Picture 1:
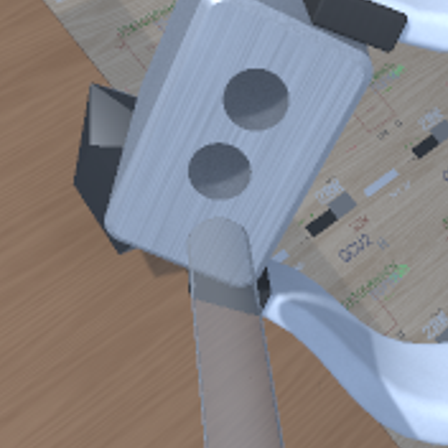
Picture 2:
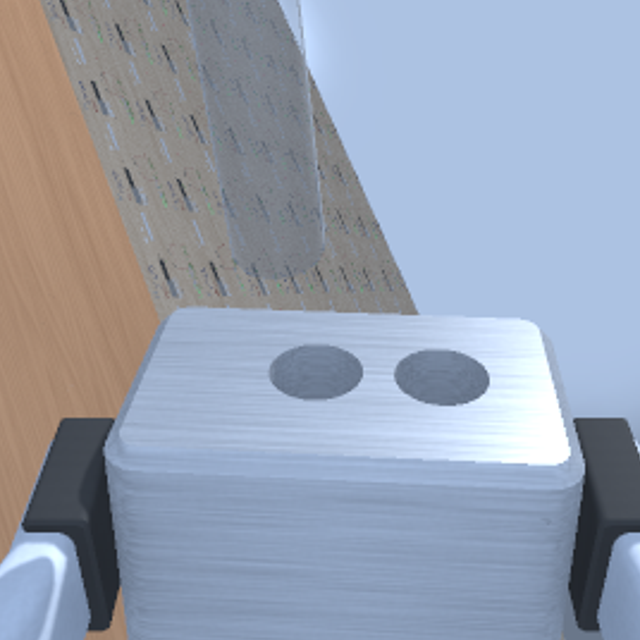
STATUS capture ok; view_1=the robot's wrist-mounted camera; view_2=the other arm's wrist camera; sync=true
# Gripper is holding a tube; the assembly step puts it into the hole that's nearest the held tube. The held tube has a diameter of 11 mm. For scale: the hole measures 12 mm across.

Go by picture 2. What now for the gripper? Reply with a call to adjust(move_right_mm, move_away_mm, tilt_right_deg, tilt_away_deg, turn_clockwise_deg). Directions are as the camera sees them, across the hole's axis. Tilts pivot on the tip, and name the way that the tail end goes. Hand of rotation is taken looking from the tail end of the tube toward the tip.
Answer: adjust(4.2, 1.6, 5, 9, 0)
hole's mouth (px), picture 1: [219, 172]
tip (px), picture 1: [217, 240]
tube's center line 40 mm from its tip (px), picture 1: [239, 408]
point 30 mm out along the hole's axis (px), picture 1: [213, 254]
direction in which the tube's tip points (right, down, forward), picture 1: [-0.11, -0.67, 0.74]
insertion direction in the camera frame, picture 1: [0.00, -0.57, 0.82]
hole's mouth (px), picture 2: [316, 371]
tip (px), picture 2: [279, 252]
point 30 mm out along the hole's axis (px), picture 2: [314, 150]
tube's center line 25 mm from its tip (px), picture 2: [251, 56]
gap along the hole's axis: 1.78 cm
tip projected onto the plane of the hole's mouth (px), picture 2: [282, 379]
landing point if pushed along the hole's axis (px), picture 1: [221, 193]

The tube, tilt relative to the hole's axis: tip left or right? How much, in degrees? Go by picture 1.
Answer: left, 7 degrees
